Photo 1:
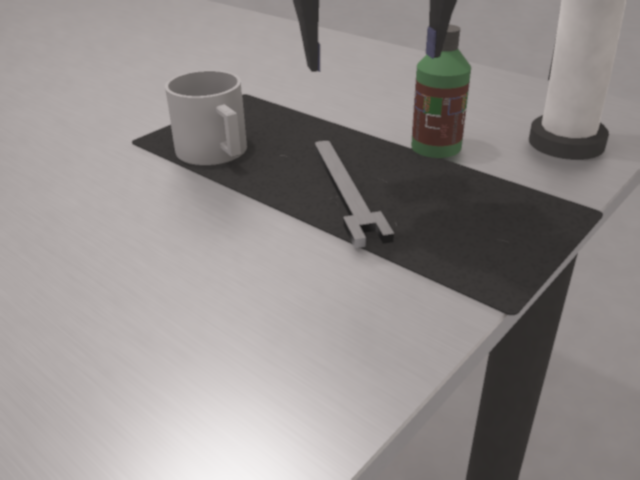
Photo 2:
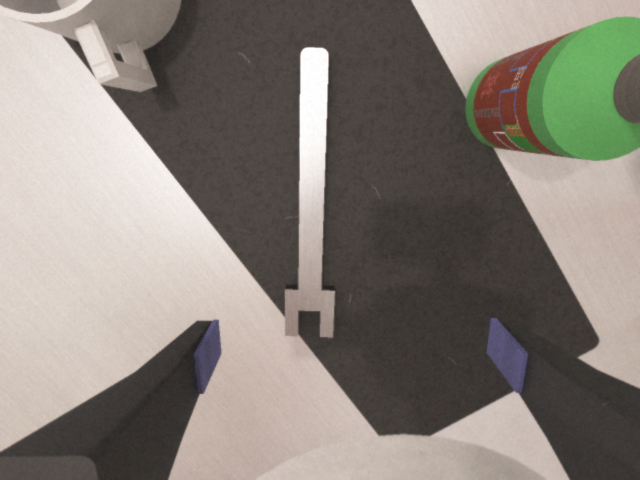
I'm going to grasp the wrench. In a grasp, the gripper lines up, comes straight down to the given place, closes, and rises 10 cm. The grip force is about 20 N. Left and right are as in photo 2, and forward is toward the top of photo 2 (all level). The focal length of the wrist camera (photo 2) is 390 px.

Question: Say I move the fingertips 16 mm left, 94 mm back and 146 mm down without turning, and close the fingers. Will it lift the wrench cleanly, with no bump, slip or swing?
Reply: No.

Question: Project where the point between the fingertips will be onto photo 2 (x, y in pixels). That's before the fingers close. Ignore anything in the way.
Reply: (318, 345)

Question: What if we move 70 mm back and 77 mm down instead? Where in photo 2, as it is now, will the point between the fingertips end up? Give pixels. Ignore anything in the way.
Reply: (342, 370)

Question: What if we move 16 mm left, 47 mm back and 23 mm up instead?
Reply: (312, 476)
